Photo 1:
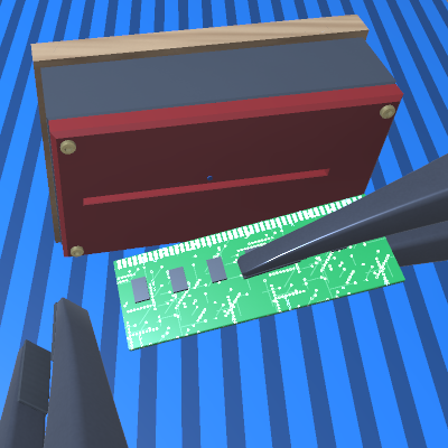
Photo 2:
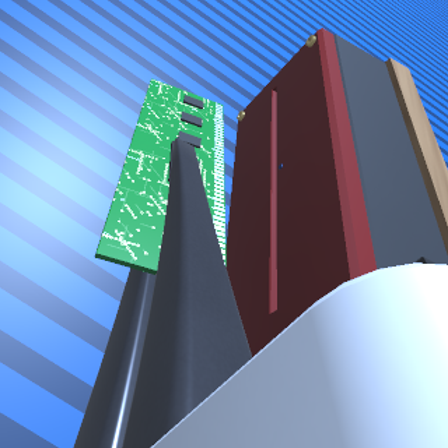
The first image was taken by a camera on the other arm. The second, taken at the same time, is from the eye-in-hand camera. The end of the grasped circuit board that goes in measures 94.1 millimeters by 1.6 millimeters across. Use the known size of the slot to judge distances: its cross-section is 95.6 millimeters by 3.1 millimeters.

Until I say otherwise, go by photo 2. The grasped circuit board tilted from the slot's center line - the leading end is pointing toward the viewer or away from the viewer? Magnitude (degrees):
Toward, 6°

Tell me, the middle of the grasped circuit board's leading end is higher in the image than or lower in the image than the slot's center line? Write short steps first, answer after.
Leading end at (223, 173), slot at (273, 173)
Gap along the axis ≈ 18.5 mm
Pushed straight in, it lands at (266, 193)
Its miss has a component of 20.9 px toward the bottom of the picture
Scale that way ≈ 2.77 px/mm
Offset = 20.9 / 2.77 = 7.5 mm
Answer: Lower

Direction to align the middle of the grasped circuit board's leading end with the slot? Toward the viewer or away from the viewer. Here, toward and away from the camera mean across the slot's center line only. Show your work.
Photo 2: leading end at (223, 173), slot at (273, 173)
Photo 1: leading end at (236, 228), slot at (208, 186)
Let g be the gap along the axis, d the offset away from photo 2's camera, and s the offset downward in photo 2
s ≈ 7.6 mm
In photo 2 it looks 16.0 mm out along the axis: 0.89 g + 0.45 d - 0.01 s = 16.0
In photo 1 it looks 4.5 mm across the axis (right is positive): -0.87 d + 0.5 s = 4.5
Solving: g = 18.5 mm, d = -0.8 mm
Answer: Away

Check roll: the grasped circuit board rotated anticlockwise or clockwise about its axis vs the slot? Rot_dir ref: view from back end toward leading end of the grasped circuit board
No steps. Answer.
Anticlockwise
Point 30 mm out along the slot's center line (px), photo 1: (230, 248)
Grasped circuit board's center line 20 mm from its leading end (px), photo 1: (252, 277)
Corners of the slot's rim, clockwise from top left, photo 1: (86, 198), (326, 169), (324, 175), (86, 204)
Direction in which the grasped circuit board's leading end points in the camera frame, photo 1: [-0.16, -0.79, 0.58]
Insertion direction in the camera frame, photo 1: [-0.17, -0.70, 0.69]
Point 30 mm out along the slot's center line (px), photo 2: (204, 140)
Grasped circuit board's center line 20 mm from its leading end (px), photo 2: (171, 155)
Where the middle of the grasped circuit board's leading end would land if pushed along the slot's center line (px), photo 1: (223, 192)

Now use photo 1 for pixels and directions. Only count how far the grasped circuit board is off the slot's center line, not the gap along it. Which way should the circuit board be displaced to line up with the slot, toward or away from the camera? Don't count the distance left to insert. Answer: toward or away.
toward
